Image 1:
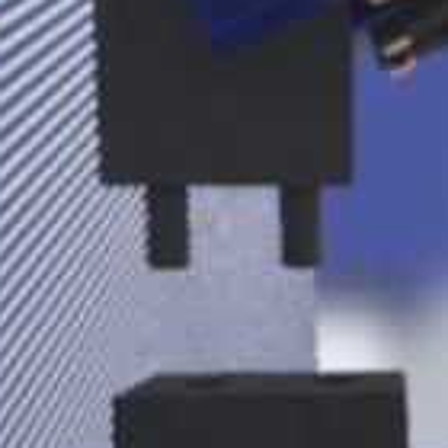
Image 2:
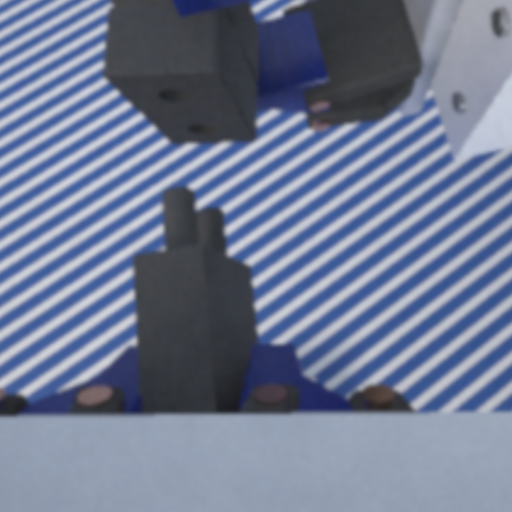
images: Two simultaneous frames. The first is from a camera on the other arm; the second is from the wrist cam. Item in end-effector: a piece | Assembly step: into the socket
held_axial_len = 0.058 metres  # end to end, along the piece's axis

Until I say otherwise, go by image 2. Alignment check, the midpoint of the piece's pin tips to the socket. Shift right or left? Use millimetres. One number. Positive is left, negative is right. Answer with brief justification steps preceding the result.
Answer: Tip at [194, 200], socket at [190, 114]
Gap along the axis ≈ 15.7 mm
Pushed straight in, it lands at [198, 122]
Its miss has a component of 8.2 px right
Scale that way ≈ 5.3 px/mm
Offset = 8.2 / 5.3 = 1.5 mm
Answer: +1.5

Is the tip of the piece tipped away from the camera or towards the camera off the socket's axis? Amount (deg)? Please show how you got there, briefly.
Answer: If it were straight, the piece would be seen about 78° from end-on
It's seen about 76° from end-on
Its rear end leans 78 - 76 = 2° towards the camera, so its tip points away from the camera
Answer: 2° away

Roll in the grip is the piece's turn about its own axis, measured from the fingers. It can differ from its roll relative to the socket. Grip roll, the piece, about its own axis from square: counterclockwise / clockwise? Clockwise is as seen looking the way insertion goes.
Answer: counterclockwise

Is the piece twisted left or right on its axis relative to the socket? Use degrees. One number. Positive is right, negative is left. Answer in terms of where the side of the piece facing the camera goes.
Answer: -4

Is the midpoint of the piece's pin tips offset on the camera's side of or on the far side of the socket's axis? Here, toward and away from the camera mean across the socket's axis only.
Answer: far side

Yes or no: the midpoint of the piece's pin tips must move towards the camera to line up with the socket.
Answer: yes

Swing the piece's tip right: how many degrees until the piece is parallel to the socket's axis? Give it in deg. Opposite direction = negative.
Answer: +7

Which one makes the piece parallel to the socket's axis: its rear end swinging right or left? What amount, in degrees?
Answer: 7° left
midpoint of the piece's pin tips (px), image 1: [235, 267]
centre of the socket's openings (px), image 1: [271, 381]
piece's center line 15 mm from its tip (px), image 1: [233, 157]
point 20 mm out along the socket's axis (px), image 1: [271, 235]
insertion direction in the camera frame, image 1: [0.01, 1.00, -0.03]
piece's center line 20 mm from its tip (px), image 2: [203, 307]
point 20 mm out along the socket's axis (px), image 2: [185, 218]
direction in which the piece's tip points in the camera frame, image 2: [-0.14, -0.95, 0.28]
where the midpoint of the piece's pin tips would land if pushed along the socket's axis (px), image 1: [235, 382]

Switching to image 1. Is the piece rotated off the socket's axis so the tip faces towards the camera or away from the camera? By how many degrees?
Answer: 7° away

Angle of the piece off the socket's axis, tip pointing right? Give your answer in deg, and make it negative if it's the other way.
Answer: +1
